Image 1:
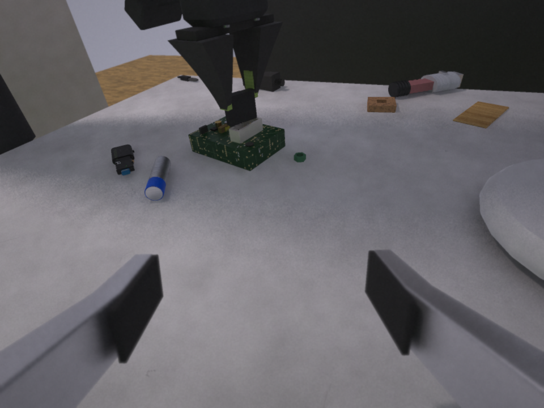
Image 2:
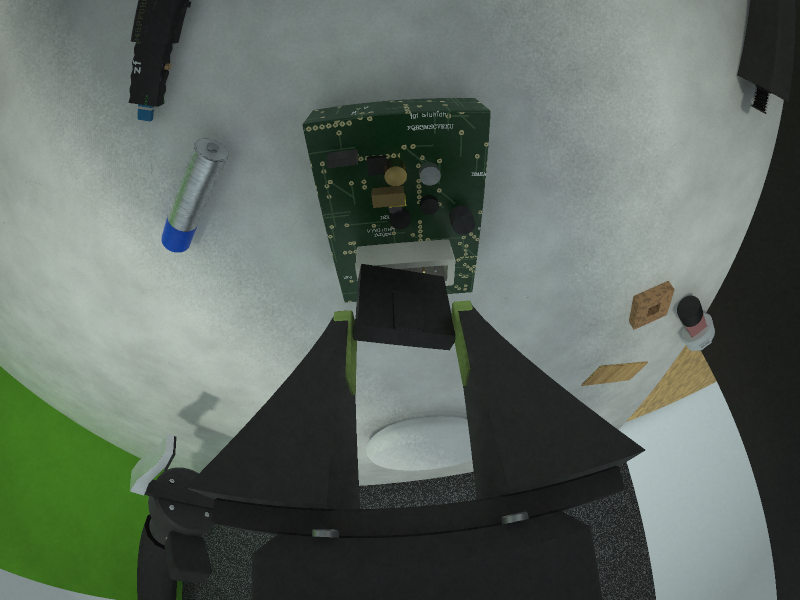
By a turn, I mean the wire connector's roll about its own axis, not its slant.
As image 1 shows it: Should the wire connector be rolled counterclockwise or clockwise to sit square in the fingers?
Counterclockwise
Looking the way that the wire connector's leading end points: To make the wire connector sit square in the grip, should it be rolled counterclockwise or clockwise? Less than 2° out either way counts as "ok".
Counterclockwise
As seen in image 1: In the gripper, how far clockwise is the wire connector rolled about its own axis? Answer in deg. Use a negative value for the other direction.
17
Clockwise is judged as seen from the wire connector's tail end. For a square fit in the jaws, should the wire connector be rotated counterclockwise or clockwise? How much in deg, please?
17° counterclockwise
